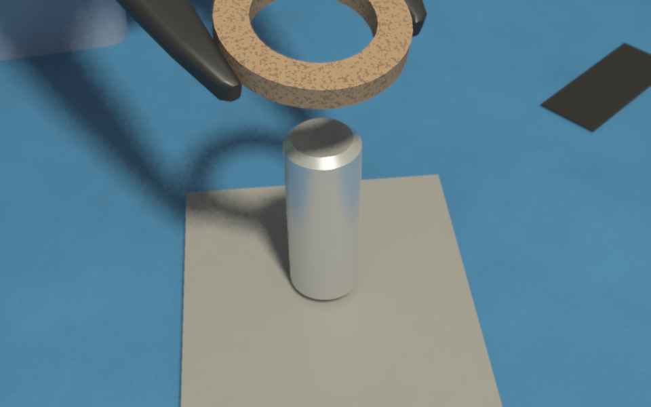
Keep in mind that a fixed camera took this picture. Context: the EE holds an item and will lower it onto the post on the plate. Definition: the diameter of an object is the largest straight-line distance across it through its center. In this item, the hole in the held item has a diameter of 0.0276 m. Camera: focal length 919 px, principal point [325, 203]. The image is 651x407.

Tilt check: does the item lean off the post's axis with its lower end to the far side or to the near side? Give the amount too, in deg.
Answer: far side, 10 degrees

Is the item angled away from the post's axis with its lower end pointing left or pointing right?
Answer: left

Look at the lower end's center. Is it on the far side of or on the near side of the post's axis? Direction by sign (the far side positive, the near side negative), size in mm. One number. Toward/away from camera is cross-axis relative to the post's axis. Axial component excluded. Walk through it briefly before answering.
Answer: Lower end at [311, 37], post at [322, 137]
Gap along the axis ≈ 25.5 mm
Pushed straight on, it lands at [313, 129]
Its miss has a component of 8.3 px to the far side
Scale that way ≈ 2.66 px/mm
Offset = 8.3 / 2.66 = 3.1 mm
=> 3.1

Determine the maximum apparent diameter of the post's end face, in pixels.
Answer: 63 px

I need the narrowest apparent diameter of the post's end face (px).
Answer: 39 px

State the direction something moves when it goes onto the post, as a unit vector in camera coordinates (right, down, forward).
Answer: [0.01, 0.73, 0.68]

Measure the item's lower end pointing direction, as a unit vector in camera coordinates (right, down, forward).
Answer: [-0.10, 0.60, 0.80]
